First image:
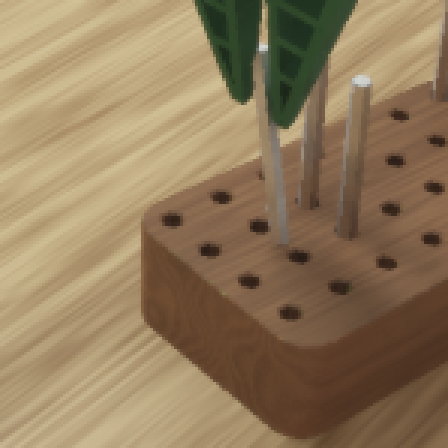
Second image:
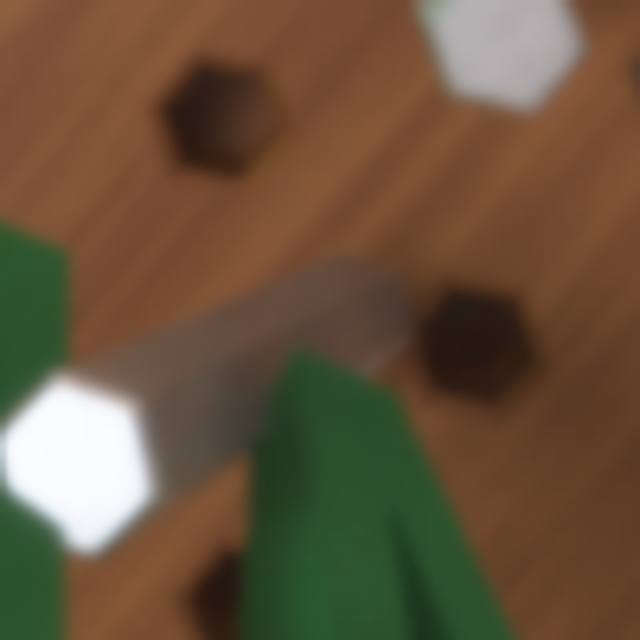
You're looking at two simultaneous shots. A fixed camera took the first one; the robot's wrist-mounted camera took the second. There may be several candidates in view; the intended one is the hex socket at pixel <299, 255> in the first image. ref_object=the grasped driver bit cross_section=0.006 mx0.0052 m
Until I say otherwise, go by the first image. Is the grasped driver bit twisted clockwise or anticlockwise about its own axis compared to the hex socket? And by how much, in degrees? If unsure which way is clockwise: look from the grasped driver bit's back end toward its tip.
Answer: Clockwise, 5 deg
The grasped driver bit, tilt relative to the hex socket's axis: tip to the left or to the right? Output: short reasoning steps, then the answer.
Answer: Tip at x=279, y=242
50 mm back along its center line: x=262, y=76
If it were straight, that would be at x=290, y=92
The difference has a component of 29.5 px to the left
At about 3.79 px/mm, that's 29.5 / 3.79 = 7.8 mm
Its back end leans asin(7.8 / 50) = 9° that way, so its tip points to the right
So: Right
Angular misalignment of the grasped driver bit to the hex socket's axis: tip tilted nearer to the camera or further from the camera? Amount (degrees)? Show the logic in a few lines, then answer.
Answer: If it were straight, the grasped driver bit would be seen about 52° from end-on
It's seen about 63° from end-on
Its back end leans 63 - 52 = 11° further from the camera, so its tip points nearer to the camera
So: Nearer, 11 deg
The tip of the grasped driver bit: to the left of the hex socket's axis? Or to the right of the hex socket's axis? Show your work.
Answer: Tip at x=279, y=242, hex socket at x=299, y=255
Gap along the axis ≈ 1.9 mm
Pushed straight in, it lands at x=279, y=247
Its miss has a component of 20.3 px to the left
Scale that way ≈ 3.56 px/mm
Offset = 20.3 / 3.56 = 5.7 mm
So: Left
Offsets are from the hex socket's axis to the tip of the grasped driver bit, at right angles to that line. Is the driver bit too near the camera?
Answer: No
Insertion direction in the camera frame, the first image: [-0.08, 0.76, 0.64]
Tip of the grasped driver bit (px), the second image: x=358, y=312
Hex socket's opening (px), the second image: x=475, y=349
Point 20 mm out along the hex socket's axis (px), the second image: x=497, y=472
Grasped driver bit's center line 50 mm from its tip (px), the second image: x=130, y=437
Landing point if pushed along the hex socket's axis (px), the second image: x=358, y=302
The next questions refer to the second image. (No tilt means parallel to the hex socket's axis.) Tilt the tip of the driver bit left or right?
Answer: Left
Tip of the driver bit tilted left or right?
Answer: Right
